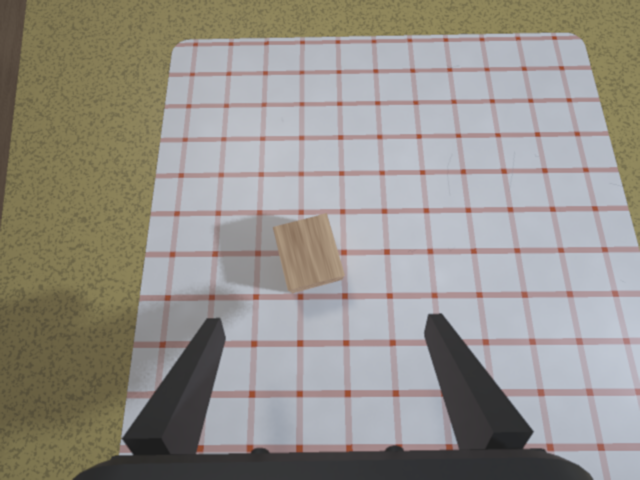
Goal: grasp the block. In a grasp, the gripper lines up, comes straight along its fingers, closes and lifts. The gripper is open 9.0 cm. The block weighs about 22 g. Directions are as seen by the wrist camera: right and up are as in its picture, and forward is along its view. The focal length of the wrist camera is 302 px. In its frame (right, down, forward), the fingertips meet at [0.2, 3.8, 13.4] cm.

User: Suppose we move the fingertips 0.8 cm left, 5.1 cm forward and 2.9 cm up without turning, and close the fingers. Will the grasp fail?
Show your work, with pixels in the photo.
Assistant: Open fingertips: [237, 256] and [383, 252]
Their height above the table: 2.0 cm
Way in: clear.
The fingers overlap it by 1.6 cm from their tips.
Width at the pads: 3.9 cm
Once gripped, the pads press on it head-on.
Weight: about 22 g
Center of mass: [309, 254]
The pads can hold that.
Answer: No.

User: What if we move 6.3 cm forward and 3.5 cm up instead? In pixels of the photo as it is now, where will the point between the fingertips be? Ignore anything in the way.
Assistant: [322, 244]

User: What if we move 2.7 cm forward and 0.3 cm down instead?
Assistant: [323, 317]
